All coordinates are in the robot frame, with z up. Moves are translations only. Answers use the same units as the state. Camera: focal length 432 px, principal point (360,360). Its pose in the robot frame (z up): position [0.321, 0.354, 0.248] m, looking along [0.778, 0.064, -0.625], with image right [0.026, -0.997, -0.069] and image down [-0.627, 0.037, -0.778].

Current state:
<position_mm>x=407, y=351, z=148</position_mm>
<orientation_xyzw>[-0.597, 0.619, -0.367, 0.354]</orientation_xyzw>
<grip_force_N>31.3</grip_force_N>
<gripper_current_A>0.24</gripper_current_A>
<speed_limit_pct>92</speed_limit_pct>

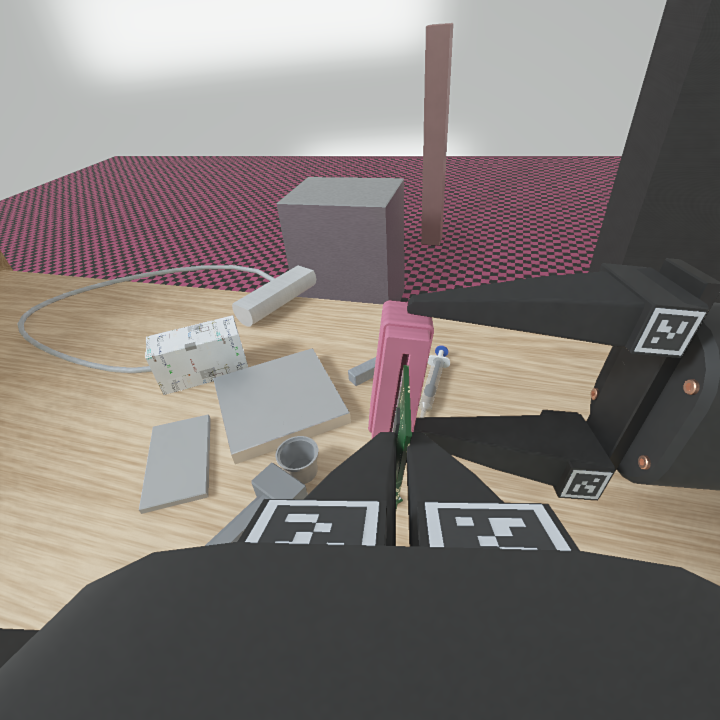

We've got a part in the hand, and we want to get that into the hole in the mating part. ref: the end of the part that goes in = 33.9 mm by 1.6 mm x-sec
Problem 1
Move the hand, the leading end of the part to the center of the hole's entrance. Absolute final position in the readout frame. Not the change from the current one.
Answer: x=412, y=351, z=147
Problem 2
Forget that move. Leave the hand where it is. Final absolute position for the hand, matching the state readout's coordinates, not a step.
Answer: x=407, y=351, z=148
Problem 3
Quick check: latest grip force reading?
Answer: 31.3 N
